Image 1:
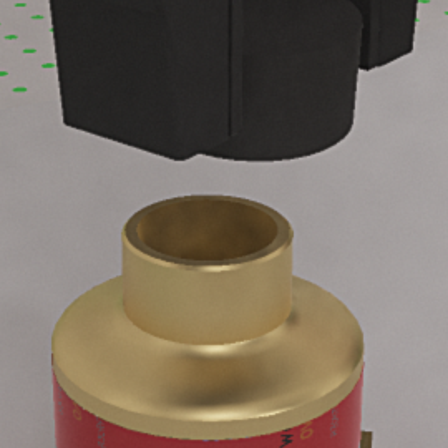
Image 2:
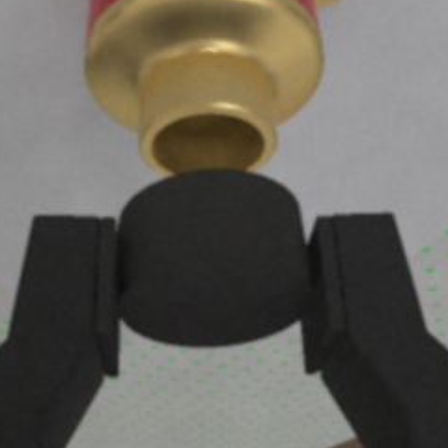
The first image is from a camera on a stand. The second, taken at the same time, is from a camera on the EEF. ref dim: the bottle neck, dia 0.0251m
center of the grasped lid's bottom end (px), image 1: x=248, y=114
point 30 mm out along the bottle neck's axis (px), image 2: x=214, y=302
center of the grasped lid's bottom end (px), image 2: x=209, y=223
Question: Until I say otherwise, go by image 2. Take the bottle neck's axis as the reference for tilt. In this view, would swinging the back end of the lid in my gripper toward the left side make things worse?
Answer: No
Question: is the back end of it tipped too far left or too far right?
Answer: right
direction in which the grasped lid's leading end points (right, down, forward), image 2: [-0.04, -0.72, 0.69]
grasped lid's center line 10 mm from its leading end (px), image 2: x=214, y=278
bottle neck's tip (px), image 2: x=208, y=148
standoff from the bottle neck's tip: 19 mm
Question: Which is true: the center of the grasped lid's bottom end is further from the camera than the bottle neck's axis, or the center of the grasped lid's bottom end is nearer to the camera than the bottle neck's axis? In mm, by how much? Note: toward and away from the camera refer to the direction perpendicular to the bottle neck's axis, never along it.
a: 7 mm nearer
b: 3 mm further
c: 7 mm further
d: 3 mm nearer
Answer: a
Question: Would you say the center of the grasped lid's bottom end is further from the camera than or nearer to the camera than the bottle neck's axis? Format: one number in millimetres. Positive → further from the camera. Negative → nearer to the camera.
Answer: -7
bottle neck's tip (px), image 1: x=207, y=228
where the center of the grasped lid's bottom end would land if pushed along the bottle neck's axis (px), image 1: x=246, y=239
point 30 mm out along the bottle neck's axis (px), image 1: x=207, y=32
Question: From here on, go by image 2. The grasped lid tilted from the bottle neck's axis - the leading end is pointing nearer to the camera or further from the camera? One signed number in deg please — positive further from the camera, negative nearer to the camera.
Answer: 4
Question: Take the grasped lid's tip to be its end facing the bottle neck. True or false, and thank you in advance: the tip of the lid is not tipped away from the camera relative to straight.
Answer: False
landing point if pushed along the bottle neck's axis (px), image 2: x=205, y=126
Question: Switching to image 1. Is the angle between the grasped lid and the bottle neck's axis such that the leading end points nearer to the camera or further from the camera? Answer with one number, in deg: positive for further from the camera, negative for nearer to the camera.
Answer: 4
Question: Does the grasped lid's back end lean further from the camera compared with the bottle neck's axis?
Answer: no
